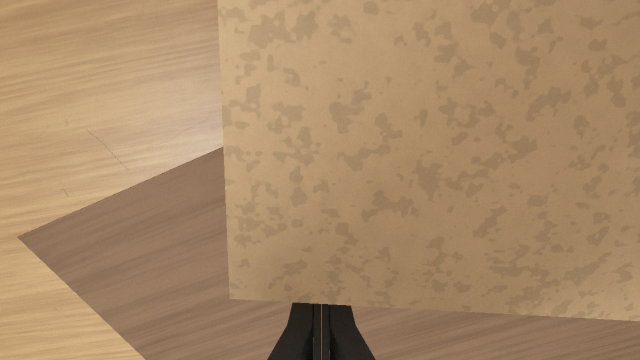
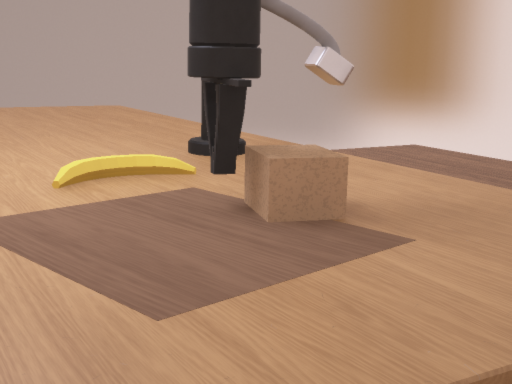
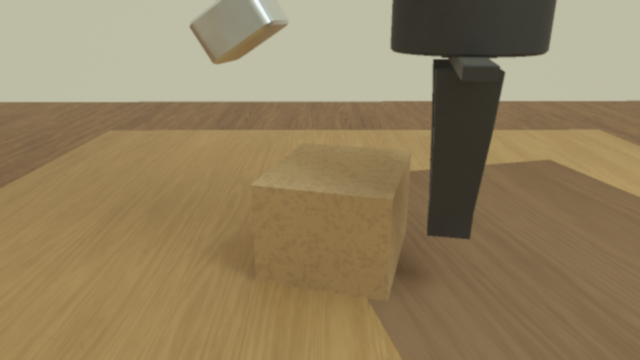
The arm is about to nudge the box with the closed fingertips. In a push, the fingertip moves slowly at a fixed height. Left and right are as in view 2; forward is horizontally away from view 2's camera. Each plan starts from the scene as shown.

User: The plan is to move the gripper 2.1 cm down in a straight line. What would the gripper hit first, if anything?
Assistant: Nothing

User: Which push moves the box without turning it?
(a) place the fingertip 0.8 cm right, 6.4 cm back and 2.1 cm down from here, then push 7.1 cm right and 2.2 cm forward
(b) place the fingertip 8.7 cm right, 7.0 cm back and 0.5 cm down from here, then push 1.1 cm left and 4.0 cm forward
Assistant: (b)

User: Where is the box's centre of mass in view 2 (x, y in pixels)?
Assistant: (293, 180)

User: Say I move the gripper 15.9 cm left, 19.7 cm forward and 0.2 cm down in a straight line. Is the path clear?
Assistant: Yes

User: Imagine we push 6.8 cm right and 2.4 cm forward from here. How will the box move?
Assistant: It slides, and turns clockwise by about 35° (seen from above).

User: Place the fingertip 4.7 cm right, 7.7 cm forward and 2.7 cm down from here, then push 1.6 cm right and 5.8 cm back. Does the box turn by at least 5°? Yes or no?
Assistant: No

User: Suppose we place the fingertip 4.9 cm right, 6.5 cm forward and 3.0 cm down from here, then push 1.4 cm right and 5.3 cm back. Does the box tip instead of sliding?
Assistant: No.

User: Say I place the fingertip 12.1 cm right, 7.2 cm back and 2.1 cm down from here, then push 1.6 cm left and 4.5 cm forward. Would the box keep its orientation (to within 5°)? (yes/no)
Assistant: no

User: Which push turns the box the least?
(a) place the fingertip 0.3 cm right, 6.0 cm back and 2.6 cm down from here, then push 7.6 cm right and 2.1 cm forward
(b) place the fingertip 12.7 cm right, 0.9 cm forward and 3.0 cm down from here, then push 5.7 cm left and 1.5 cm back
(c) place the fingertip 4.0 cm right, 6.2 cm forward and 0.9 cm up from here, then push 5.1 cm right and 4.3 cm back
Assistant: (b)

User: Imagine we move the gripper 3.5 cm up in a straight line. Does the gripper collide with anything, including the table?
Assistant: No.
